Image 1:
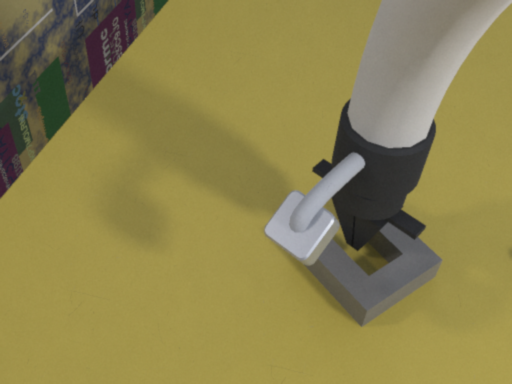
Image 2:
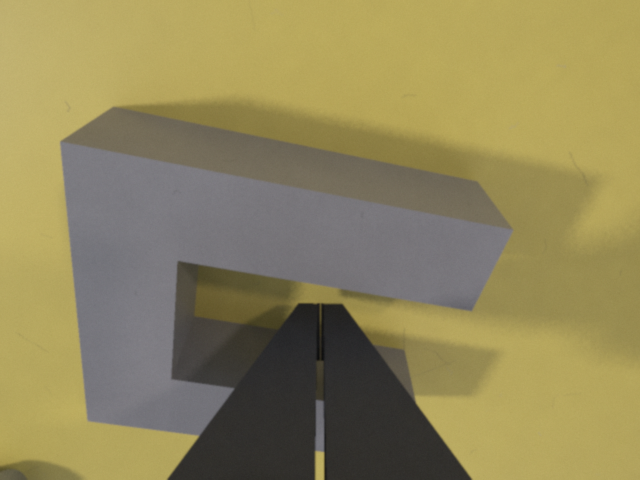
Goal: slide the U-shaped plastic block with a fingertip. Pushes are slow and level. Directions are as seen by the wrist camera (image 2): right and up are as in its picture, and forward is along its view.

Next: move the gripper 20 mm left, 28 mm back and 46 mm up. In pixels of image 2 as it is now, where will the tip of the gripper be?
(235, 136)

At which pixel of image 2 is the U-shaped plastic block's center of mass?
(250, 303)

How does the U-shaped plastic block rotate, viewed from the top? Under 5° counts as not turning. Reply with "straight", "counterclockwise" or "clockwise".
counterclockwise

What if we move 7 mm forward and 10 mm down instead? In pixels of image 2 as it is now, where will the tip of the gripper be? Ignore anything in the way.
(320, 336)

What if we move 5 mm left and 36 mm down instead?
(305, 425)

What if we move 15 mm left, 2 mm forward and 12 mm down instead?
(271, 346)
